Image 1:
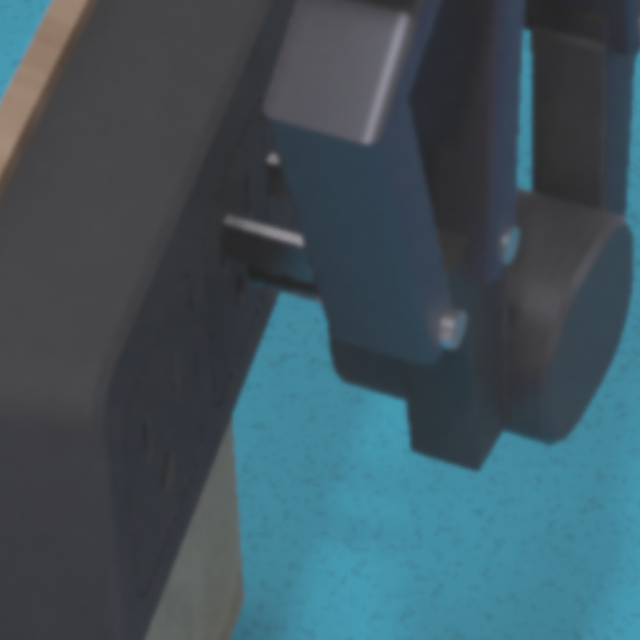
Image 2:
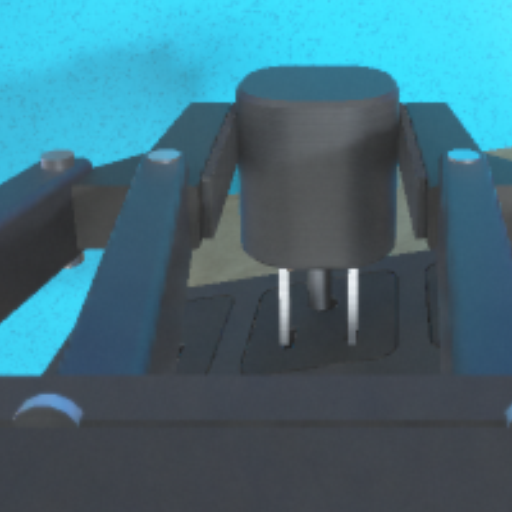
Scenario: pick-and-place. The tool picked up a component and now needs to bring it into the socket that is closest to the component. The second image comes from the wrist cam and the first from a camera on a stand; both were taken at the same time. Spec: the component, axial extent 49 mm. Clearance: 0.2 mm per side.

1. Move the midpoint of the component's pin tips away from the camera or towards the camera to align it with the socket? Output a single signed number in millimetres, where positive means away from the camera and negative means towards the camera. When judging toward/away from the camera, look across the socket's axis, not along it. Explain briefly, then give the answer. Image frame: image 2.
Image 2: leading end at [319, 322], socket at [323, 318]
Image 1: leading end at [249, 233], socket at [238, 253]
Let g be the gap along the axis, d the offset away from image 2's camera, and s the offset to the right in image 2
s ≈ -0.9 mm
In image 2 it looks -0.4 mm out along the axis: 0.86 g + 0.5 d = -0.4
In image 1 it looks -2.9 mm across the axis (down is positive): 0.6 d + 0.8 s = -2.9
Solving: g = 1.6 mm, d = -3.6 mm
=> 3.6

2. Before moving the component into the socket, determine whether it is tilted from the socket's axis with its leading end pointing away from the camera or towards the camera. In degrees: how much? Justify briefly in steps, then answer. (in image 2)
If it were straight, the component would be seen about 60° from end-on
It's seen about 58° from end-on
Its rear end leans 60 - 58 = 2° towards the camera, so its leading end points away from the camera
=> away, 2°

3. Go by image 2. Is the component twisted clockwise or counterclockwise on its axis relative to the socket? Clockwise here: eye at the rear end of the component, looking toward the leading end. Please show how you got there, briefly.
Across its leading end, its midline runs from [283, 322] to [355, 322]
Matched to the socket, that would run from [283, 320] to [355, 323]
So it's rolled about 4° counterclockwise
=> counterclockwise

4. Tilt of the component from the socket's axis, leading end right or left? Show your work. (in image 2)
Leading end at [319, 322]
30 mm back along its center line: [318, 180]
If it were straight, that would be at [285, 183]
The difference has a component of 32.6 px right
At about 5.35 px/mm, that's 32.6 / 5.35 = 6.1 mm
Its rear end leans asin(6.1 / 30) = 12° that way, so its leading end points left
=> left
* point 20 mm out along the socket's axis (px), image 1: [383, 273]
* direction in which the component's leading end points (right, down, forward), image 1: [-0.88, -0.30, 0.36]
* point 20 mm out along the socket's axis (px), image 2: [301, 230]
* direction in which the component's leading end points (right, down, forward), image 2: [0.00, 0.96, 0.29]
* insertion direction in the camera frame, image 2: [0.21, 0.94, 0.27]
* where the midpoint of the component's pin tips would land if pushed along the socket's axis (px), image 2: [320, 329]
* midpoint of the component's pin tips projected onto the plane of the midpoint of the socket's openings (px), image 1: [237, 231]

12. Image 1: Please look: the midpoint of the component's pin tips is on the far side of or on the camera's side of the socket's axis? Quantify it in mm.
camera's side, 2.4 mm

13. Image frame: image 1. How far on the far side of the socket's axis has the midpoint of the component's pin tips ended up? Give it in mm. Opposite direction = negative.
-2.4

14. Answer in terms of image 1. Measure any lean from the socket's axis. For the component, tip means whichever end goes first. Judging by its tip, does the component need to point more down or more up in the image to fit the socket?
down

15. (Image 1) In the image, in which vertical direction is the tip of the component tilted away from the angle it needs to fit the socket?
Up

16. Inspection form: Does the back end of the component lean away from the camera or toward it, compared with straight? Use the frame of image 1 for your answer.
The back end leans 9° toward the camera.

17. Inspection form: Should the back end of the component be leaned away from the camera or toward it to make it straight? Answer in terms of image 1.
The back end should be leaned 9° away from the camera.
